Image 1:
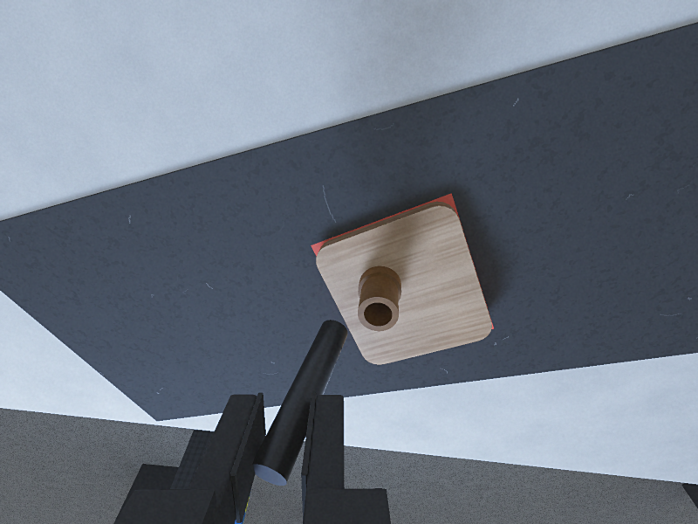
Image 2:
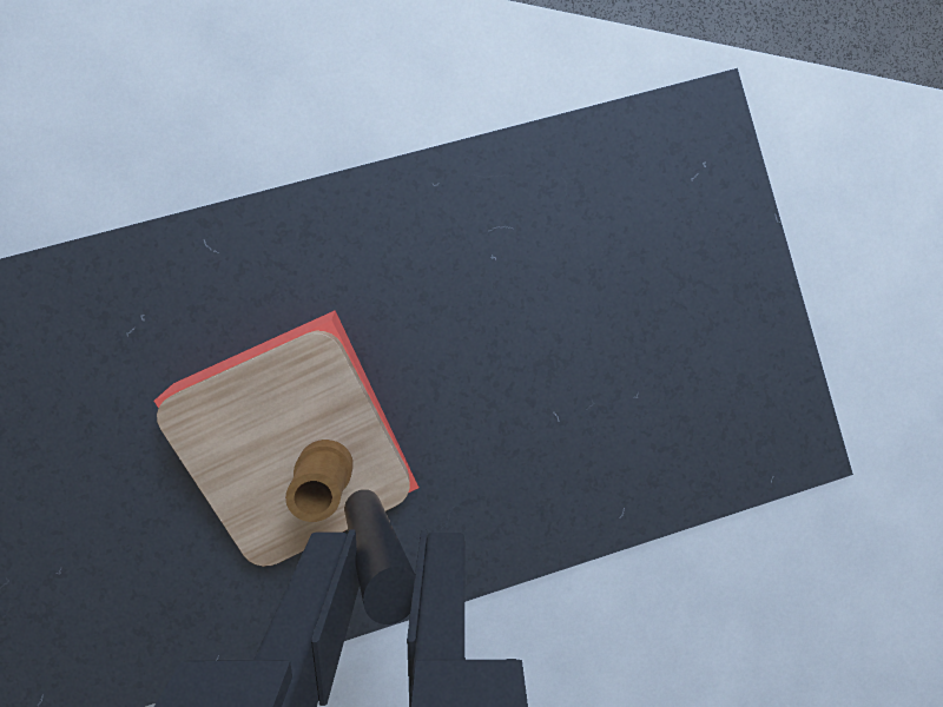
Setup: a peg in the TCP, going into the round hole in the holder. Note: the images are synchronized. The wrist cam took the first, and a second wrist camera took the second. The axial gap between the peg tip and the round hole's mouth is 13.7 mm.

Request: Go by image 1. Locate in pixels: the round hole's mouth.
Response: [377, 314]
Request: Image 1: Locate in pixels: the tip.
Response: [334, 329]
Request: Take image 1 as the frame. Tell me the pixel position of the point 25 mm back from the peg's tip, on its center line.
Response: [315, 370]
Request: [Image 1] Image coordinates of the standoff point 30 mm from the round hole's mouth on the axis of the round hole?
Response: [375, 352]
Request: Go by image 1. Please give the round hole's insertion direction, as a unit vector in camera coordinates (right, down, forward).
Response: [0.12, -0.43, 0.89]
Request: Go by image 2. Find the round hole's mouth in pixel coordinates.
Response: [313, 497]
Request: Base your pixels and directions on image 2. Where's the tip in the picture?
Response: [362, 507]
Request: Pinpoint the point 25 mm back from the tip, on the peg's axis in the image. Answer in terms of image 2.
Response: [370, 530]
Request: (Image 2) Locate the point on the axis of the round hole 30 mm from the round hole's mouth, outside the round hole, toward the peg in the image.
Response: [297, 540]
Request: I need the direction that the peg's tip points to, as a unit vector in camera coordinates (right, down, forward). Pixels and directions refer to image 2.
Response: [-0.33, 0.01, 0.94]
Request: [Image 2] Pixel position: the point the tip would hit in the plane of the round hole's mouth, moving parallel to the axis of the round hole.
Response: [365, 490]
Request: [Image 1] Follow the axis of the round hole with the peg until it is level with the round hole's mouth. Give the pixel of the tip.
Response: [338, 314]
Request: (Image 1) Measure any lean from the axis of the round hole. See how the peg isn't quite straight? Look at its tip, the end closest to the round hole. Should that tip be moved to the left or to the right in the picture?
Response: Left
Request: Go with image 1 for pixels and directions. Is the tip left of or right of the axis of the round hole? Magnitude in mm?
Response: 20.6 mm left
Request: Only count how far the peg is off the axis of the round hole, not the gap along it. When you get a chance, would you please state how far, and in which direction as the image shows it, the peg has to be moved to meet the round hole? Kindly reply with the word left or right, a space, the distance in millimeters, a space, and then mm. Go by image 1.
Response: right 20.6 mm
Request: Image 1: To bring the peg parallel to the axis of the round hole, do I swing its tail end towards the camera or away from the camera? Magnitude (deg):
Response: 11.9° towards
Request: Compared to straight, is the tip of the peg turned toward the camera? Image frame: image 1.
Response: Yes
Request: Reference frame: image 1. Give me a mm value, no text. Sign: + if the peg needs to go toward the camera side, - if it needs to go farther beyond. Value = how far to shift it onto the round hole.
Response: 4.1
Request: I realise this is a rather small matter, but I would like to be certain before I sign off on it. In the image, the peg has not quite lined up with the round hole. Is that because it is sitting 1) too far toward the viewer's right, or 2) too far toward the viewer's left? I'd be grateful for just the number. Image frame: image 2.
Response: 1
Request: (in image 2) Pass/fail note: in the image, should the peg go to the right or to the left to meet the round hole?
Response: To the left
